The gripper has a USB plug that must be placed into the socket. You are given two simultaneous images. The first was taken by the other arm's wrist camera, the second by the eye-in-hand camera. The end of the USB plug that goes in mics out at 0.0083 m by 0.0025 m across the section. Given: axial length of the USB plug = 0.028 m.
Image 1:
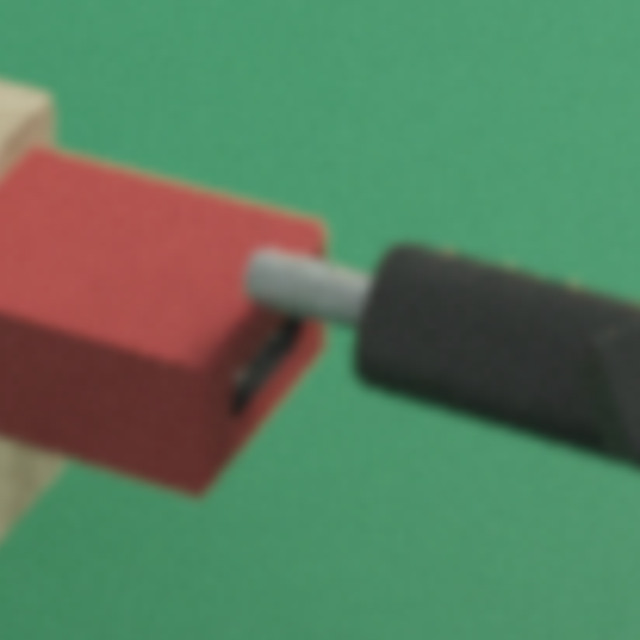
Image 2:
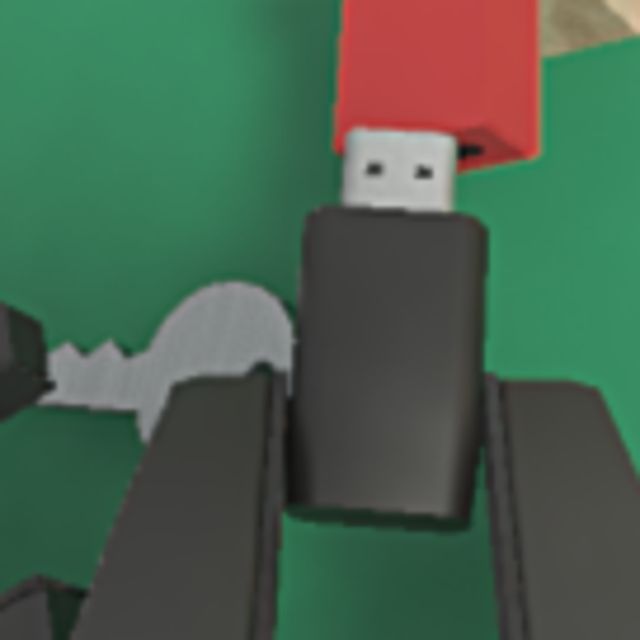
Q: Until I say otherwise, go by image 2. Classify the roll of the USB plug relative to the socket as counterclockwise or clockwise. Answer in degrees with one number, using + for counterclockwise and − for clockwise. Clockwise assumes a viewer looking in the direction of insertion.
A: -35
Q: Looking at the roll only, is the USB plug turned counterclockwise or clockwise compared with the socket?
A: Clockwise
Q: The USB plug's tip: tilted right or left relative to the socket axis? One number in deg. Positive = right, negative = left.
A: 1
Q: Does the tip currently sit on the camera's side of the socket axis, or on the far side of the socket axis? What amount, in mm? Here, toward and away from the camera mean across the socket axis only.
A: 4 mm to the camera's side
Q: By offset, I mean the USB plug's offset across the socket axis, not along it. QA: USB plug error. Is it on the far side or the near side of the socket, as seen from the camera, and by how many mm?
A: Near side, 4 mm
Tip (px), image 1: (274, 278)
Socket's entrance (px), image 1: (269, 360)
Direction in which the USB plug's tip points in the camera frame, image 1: [-0.90, -0.24, 0.36]
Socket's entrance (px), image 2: (435, 157)
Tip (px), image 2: (401, 136)
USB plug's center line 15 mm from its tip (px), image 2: (390, 328)
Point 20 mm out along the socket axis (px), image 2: (424, 411)
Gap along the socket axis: 0 mm
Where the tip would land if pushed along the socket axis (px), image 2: (401, 134)
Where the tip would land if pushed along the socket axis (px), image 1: (270, 277)
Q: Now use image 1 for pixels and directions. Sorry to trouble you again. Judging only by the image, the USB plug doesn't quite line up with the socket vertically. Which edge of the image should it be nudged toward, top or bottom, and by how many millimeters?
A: Bottom, 4 mm
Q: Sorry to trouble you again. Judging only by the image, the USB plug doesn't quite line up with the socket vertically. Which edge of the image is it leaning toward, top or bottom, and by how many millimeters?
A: Top, 4 mm
